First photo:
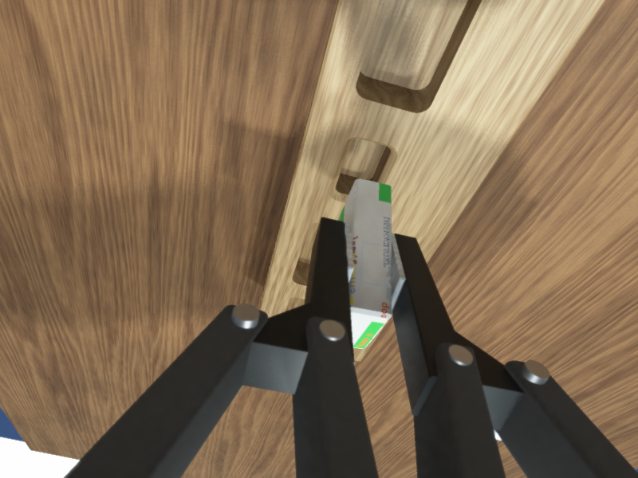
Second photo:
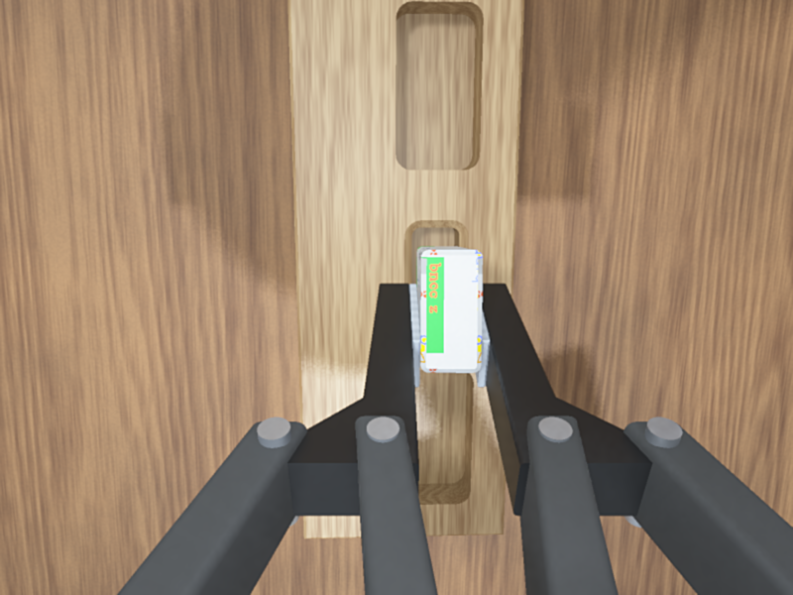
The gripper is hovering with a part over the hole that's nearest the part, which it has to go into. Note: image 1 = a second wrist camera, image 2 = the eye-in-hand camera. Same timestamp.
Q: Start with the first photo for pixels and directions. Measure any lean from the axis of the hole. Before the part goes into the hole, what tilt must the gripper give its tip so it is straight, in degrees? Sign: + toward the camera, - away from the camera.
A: -6.4°
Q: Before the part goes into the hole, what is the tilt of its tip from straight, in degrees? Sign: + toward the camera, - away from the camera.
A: +6.4°
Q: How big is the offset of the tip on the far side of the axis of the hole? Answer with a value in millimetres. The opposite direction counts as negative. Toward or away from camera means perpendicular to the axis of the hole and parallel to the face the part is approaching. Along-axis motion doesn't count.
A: -1.8
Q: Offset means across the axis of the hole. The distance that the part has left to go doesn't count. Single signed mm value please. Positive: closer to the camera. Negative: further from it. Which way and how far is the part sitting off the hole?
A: 1.8
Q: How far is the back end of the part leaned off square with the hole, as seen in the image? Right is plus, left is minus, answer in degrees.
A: 2.1°
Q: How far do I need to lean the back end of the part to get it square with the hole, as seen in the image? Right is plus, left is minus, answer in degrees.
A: -2.1°
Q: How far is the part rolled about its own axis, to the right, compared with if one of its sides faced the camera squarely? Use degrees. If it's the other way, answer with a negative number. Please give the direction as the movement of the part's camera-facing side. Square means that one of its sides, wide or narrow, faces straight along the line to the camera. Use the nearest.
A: +15.3
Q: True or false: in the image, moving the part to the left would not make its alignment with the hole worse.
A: True
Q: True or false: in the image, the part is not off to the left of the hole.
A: True
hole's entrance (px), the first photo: (361, 174)
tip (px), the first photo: (363, 202)
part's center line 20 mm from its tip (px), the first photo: (360, 260)
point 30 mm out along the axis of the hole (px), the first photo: (354, 247)
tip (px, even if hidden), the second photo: (438, 291)
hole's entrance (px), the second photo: (436, 273)
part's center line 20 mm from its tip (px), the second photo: (444, 300)
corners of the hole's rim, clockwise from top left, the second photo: (412, 228), (461, 228), (459, 316), (411, 316)
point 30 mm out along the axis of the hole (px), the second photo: (451, 295)
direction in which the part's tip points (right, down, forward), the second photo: [0.02, -0.09, 1.00]
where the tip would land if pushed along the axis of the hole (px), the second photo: (432, 280)
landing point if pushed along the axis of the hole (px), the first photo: (366, 170)
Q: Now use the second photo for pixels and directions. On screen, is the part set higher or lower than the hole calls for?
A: lower
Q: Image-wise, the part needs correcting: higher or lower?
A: Higher
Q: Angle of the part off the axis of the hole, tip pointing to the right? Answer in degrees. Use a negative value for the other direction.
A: +3.5
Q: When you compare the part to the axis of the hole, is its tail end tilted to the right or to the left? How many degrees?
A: 3.5° left
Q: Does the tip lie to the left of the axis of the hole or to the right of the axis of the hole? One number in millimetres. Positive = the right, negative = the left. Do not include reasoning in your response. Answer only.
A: -0.9
